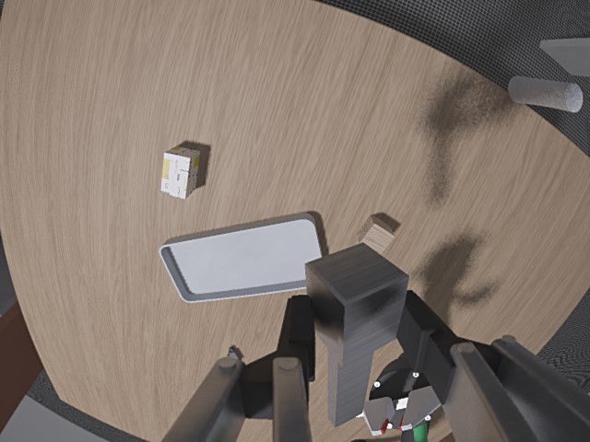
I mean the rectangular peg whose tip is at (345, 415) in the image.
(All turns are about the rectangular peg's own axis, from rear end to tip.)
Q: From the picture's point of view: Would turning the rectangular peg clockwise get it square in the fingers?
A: Yes
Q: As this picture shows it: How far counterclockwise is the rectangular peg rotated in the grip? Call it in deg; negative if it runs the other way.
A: 26.1
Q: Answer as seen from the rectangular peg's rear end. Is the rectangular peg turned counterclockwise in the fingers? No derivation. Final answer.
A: Yes
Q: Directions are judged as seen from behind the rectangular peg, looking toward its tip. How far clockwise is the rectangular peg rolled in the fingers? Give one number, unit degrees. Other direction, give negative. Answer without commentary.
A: -26.1
